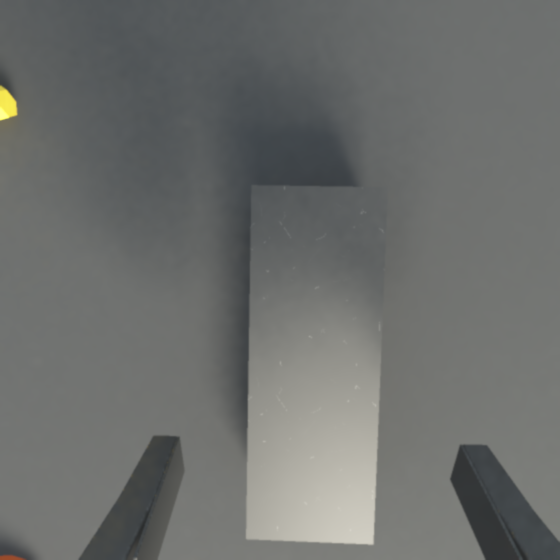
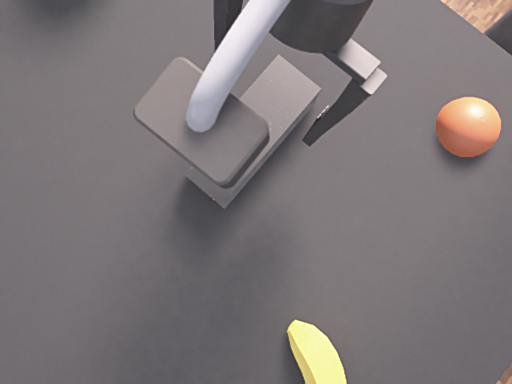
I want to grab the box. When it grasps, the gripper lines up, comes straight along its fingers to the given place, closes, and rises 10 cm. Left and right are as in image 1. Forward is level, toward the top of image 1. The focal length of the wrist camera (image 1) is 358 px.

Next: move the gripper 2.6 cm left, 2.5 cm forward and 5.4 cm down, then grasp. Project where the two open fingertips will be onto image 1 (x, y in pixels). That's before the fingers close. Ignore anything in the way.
(161, 338) and (347, 343)

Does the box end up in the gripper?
No

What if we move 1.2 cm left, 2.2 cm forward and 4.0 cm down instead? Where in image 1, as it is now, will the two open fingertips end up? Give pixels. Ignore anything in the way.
(182, 353) and (385, 358)
